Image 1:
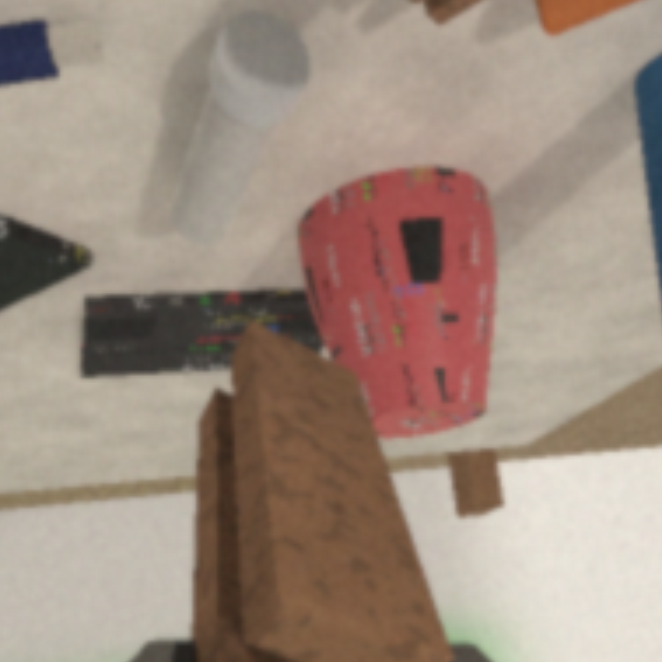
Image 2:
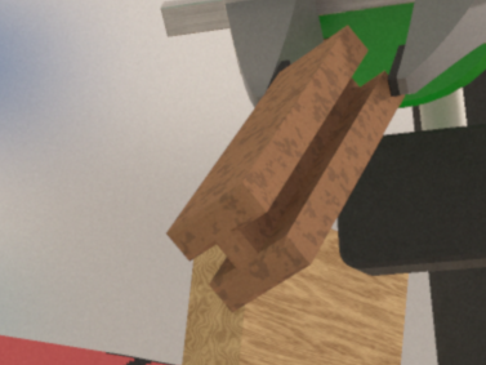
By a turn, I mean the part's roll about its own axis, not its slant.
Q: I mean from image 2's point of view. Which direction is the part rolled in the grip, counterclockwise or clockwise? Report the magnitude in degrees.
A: counterclockwise, 28.2 deg
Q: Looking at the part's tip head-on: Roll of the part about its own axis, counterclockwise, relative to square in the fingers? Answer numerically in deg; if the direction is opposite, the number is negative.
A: 28.2
